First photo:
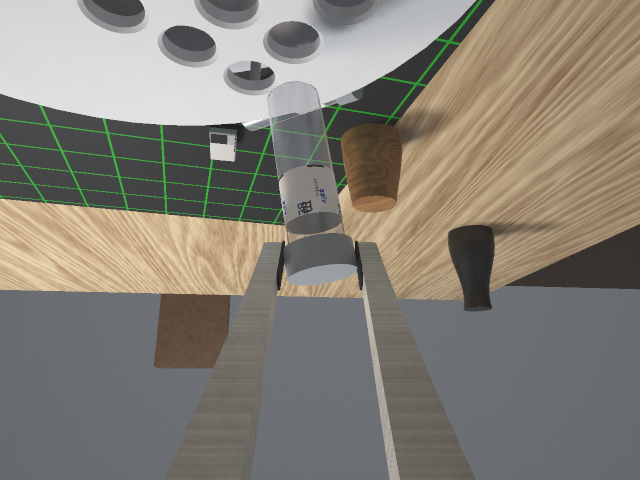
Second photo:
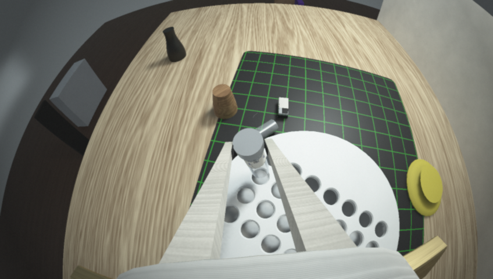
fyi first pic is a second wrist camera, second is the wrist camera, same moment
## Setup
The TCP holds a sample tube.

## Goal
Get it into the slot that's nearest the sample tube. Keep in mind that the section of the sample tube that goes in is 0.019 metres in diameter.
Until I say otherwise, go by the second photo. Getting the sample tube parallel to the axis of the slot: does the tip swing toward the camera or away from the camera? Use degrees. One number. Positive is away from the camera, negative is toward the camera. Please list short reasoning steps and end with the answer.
Tip at [260, 169]
50 mm back along its center line: [251, 151]
If it were straight, that would be at [261, 148]
The difference has a component of 2.3 px toward the camera
At about 1.1 px/mm, that's 2.3 / 1.1 = 2.1 mm
Its back end leans asin(2.1 / 50) = 2° that way, so its tip points away from the camera
Final answer: -2

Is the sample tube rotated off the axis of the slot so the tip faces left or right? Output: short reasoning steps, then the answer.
Tip at [260, 169]
50 mm back along its center line: [251, 151]
If it were straight, that would be at [261, 148]
The difference has a component of 9.5 px left
At about 1.22 px/mm, that's 9.5 / 1.22 = 7.8 mm
Its back end leans asin(7.8 / 50) = 9° that way, so its tip points right
Final answer: right
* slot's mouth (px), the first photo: [293, 43]
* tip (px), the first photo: [292, 96]
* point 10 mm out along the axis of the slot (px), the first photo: [293, 66]
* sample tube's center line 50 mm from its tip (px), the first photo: [314, 223]
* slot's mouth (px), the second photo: [260, 176]
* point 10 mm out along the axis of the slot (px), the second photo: [260, 173]
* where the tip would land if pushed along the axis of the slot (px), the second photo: [260, 176]
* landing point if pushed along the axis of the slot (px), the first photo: [293, 43]
